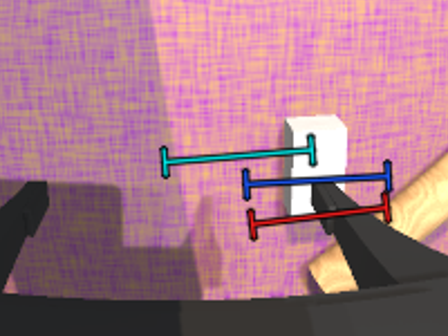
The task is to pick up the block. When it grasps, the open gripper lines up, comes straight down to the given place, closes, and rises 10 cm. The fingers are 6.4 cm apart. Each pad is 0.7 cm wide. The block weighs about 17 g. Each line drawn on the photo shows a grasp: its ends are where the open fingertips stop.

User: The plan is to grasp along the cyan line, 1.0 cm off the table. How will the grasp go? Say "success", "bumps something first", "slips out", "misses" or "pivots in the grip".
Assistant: bumps something first
